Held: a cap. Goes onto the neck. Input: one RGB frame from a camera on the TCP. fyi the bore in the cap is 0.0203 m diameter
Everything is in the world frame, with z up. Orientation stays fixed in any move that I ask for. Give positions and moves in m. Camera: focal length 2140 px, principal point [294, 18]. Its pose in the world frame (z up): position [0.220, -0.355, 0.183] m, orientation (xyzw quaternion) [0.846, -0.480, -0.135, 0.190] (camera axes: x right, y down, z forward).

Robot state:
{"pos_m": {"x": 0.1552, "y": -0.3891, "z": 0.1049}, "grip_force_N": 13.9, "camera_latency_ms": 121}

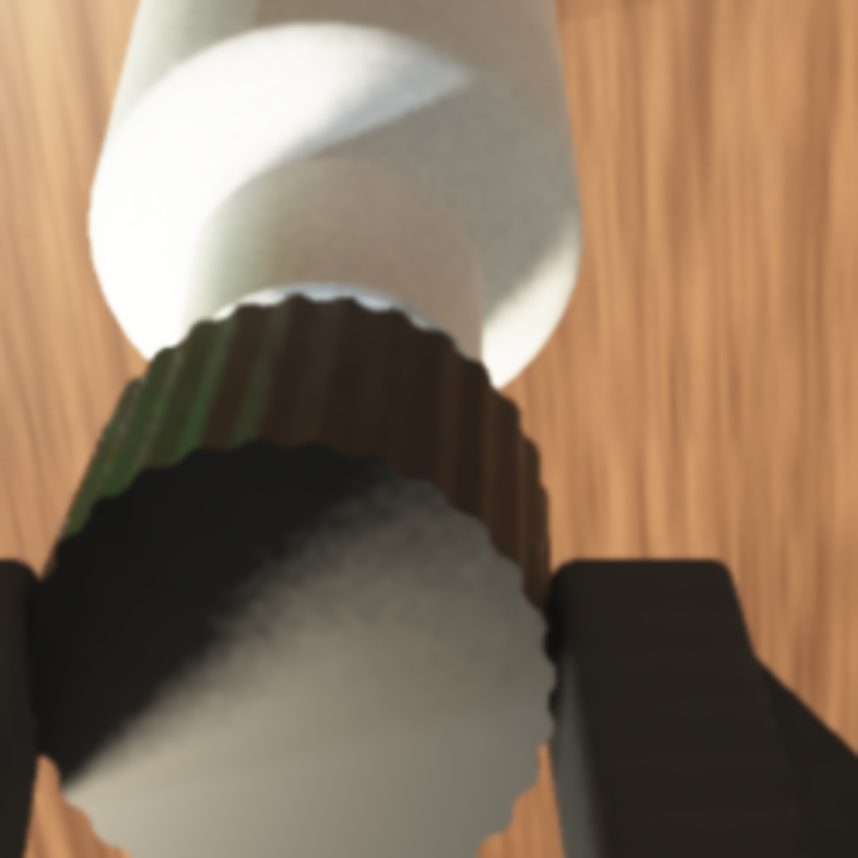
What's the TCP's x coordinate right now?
0.1552 m
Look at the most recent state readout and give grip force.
13.9 N
